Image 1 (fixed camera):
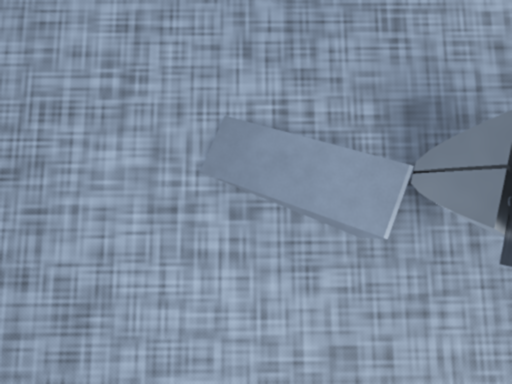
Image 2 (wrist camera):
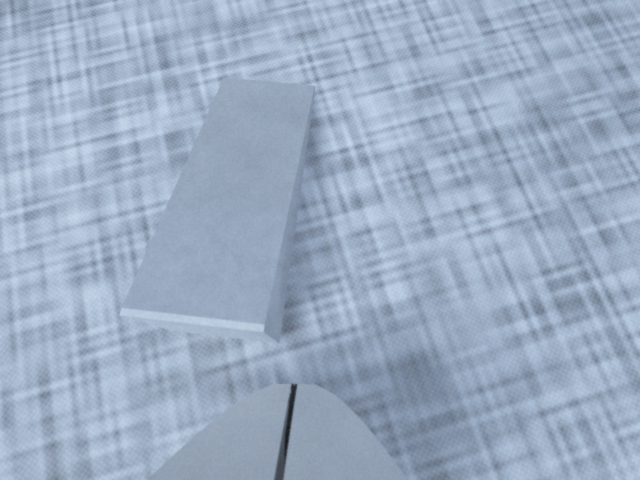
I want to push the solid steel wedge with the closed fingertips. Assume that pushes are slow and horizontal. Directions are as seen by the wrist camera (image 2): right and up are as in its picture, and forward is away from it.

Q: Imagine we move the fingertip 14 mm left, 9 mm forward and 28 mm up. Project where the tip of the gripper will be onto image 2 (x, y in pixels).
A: (257, 313)

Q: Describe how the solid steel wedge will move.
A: It slides along with almost no turn.
